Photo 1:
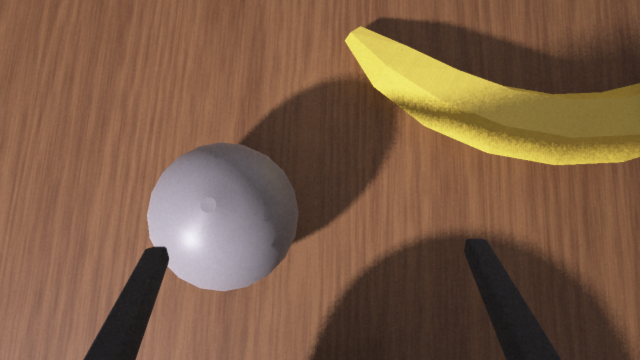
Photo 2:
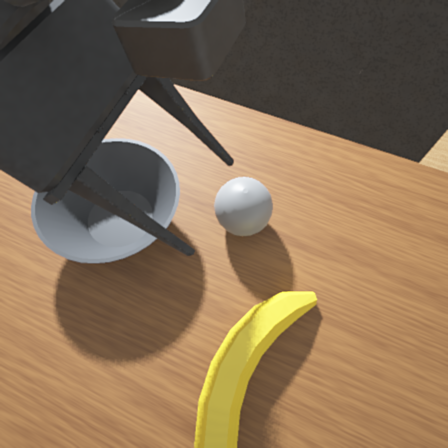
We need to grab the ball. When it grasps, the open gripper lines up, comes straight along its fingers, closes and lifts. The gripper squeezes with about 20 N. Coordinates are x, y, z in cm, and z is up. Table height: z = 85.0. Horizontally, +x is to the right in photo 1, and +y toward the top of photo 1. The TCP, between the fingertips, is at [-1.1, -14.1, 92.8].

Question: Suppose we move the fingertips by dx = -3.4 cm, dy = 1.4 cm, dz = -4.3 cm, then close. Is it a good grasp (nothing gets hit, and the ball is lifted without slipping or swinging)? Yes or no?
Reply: Yes
